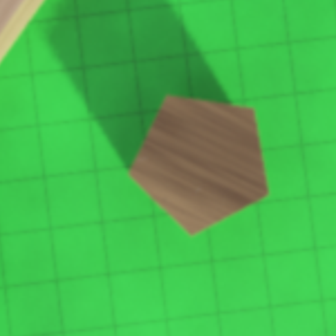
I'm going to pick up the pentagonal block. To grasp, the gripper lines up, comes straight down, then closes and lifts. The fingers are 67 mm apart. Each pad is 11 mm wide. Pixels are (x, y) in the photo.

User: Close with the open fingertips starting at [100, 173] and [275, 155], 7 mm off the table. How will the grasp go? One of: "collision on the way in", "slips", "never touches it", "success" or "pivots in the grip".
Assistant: success
